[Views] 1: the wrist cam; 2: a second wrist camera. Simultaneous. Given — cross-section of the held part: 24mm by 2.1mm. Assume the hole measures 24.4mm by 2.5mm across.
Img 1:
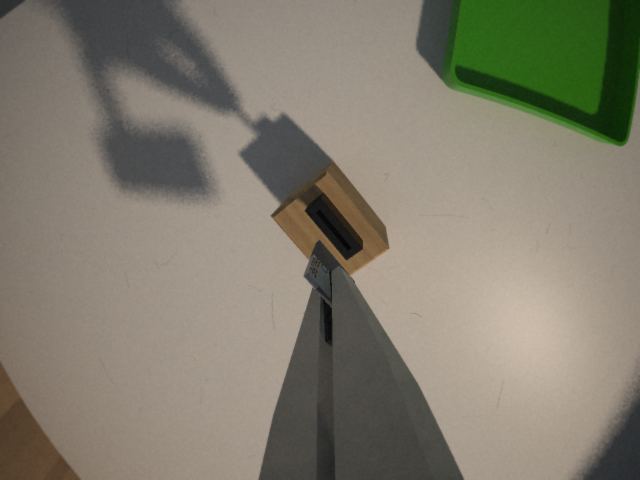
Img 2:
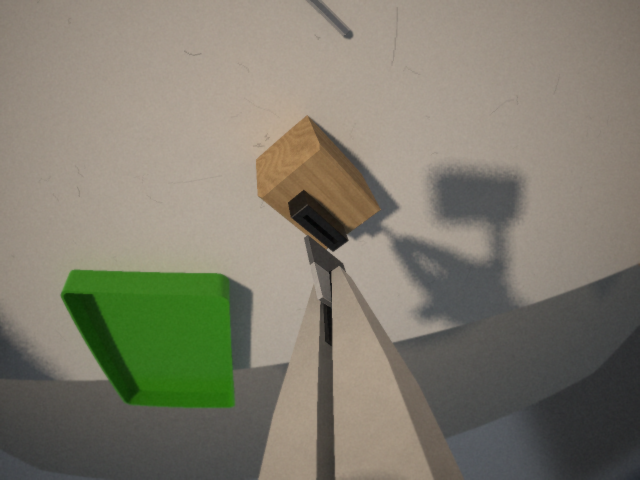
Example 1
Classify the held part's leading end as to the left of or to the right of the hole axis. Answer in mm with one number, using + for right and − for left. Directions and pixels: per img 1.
4.0

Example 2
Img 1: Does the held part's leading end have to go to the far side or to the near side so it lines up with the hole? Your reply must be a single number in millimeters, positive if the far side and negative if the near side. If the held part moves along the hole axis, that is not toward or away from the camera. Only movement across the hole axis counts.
-6.1

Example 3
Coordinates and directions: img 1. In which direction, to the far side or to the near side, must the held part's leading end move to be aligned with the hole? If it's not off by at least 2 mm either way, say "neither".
near side
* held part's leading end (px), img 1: (335, 262)
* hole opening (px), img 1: (333, 230)
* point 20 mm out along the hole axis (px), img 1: (329, 245)
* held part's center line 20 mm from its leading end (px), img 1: (331, 284)
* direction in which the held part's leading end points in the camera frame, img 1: [0.12, -0.35, 0.93]
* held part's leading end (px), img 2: (324, 251)
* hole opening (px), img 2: (321, 230)
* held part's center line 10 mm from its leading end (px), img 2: (329, 267)
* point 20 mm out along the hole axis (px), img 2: (329, 259)
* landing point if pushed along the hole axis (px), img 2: (315, 219)
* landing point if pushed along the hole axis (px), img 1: (339, 243)

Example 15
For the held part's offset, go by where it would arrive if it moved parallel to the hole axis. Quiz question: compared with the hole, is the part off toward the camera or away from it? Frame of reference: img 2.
Toward it
